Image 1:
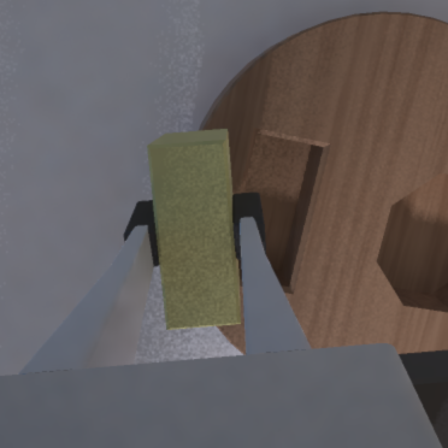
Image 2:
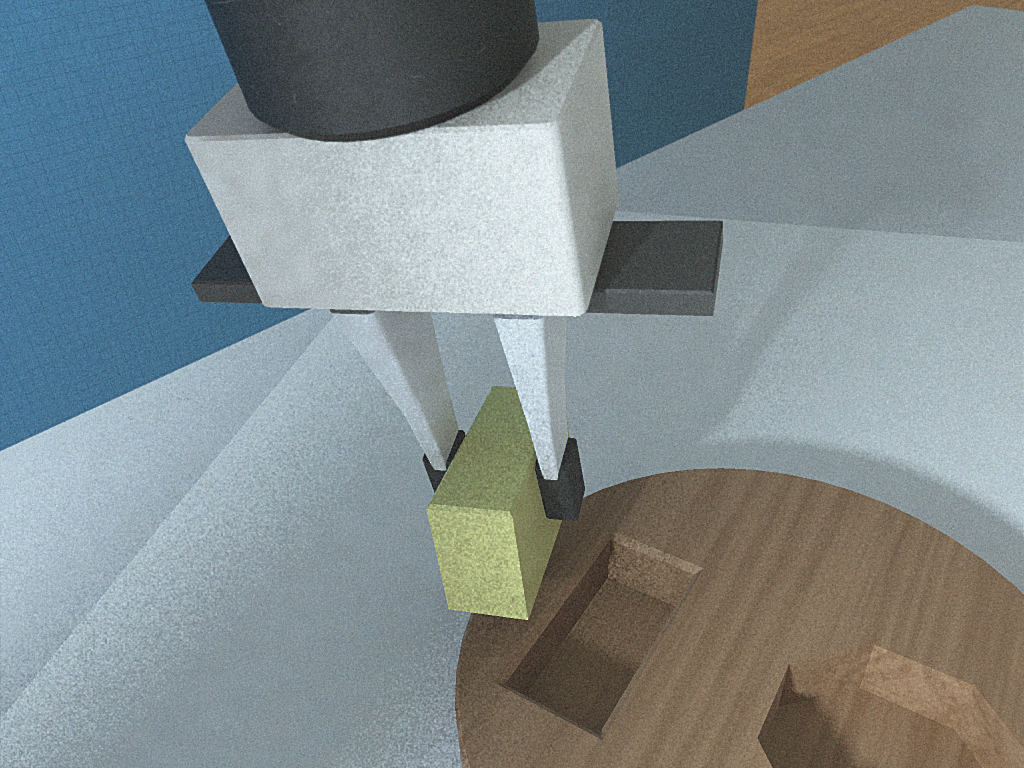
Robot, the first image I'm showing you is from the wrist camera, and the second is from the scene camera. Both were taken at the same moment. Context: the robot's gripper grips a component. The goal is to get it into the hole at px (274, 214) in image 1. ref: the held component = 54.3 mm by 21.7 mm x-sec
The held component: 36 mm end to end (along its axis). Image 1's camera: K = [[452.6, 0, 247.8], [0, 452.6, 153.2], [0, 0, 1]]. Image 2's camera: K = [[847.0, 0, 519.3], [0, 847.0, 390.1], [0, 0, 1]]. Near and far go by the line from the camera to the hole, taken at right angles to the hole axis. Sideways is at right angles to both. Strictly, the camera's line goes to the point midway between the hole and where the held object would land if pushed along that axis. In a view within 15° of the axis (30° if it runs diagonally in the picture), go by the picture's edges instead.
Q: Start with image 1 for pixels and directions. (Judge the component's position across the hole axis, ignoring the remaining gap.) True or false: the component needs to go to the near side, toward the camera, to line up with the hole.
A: False

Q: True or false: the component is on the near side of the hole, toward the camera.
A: True

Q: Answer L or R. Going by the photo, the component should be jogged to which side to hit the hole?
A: R

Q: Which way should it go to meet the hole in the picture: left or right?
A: Right

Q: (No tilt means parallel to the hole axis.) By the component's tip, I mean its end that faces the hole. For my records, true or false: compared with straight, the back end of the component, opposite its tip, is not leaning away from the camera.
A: True

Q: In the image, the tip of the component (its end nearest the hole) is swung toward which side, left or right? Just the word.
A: right

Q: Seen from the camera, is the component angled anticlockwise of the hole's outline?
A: Yes
